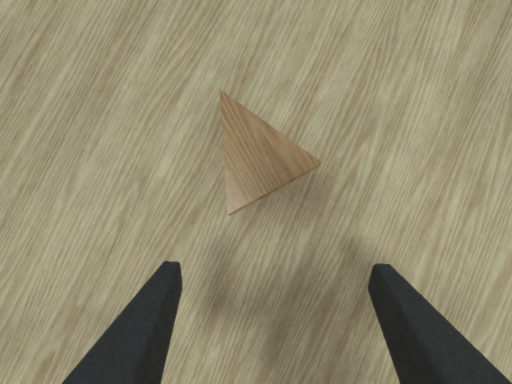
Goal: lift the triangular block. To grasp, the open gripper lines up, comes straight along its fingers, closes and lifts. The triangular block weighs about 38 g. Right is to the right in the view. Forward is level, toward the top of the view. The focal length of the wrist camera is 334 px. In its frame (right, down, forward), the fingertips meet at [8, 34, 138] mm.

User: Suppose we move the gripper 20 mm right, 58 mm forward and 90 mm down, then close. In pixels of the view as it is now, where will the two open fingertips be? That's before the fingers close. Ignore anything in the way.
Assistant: [239, 172] and [350, 173]

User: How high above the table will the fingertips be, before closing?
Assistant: 10 mm

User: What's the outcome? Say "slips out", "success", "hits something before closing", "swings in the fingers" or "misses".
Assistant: hits something before closing

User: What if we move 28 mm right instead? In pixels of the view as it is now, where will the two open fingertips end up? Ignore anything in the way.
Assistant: [248, 274] and [436, 276]

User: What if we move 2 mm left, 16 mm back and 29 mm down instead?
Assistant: [189, 299] and [347, 301]

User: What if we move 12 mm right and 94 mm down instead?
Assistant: [227, 256] and [339, 257]

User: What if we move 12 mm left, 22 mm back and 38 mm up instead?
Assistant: [110, 368] and [376, 371]
